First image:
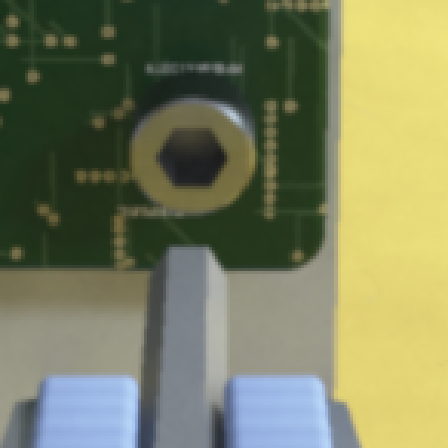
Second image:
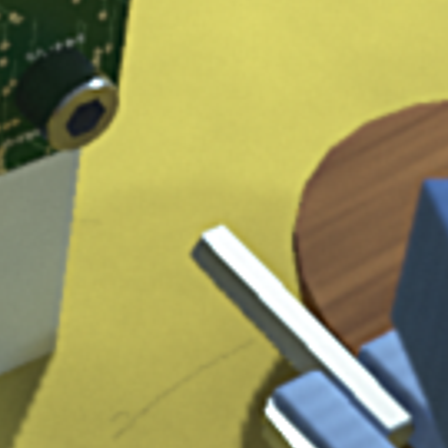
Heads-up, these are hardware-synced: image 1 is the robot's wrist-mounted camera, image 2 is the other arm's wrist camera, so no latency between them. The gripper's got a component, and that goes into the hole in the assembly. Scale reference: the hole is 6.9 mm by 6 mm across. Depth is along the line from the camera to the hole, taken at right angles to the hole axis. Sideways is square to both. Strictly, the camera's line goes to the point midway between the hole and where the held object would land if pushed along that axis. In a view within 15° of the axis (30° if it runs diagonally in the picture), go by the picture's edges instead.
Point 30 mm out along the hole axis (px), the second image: [223, 261]
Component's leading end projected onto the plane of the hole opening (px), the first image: [192, 157]
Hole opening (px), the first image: [192, 158]
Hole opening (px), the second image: [85, 118]
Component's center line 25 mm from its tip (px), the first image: [181, 425]
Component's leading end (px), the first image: [187, 275]
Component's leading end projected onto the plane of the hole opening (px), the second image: [85, 117]
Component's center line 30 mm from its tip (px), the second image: [369, 412]
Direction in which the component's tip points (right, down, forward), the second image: [-0.48, -0.58, 0.66]
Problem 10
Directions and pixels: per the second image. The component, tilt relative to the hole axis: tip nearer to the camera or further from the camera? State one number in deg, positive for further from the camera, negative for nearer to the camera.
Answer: 0
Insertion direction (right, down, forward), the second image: [-0.48, -0.58, 0.66]
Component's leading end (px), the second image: [207, 244]
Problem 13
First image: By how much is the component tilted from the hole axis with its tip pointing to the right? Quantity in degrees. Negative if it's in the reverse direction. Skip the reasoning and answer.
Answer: 0
